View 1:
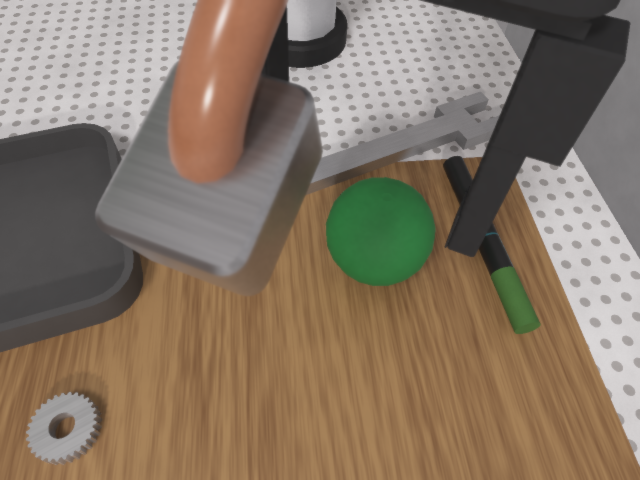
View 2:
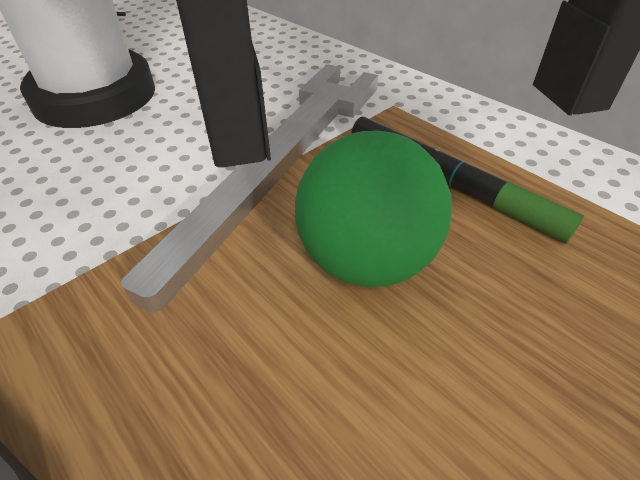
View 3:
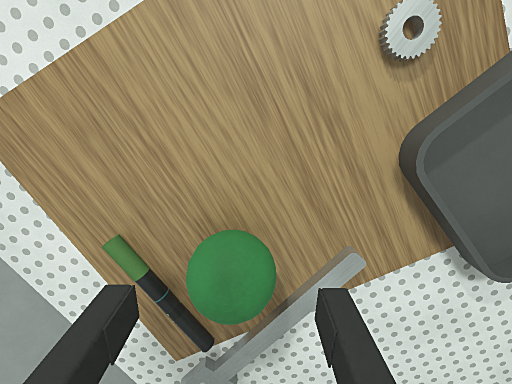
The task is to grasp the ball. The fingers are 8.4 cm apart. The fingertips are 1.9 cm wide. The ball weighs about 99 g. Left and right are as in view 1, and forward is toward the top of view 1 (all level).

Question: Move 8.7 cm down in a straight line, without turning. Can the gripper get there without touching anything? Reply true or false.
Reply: true
